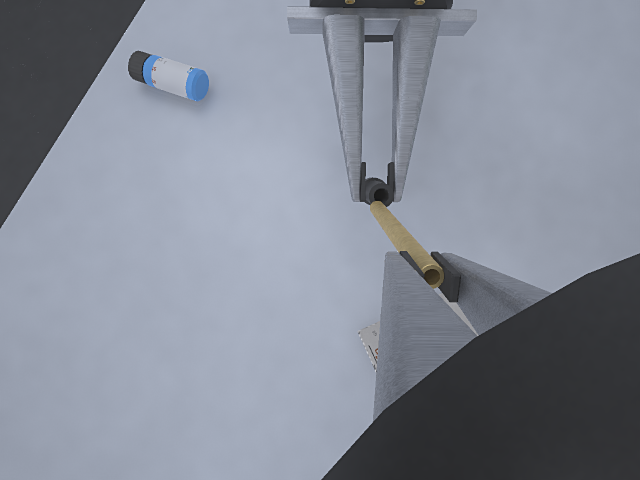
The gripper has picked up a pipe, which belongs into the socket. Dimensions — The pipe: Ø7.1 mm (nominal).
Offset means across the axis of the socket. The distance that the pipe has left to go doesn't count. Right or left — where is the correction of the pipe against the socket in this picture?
Right
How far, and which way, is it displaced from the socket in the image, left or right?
2.3 mm left
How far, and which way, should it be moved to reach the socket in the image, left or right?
2.3 mm right
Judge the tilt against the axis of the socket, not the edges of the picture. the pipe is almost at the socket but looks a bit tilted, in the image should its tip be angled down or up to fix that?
its tip should be angled down.
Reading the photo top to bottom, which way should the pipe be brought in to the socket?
Toward the top
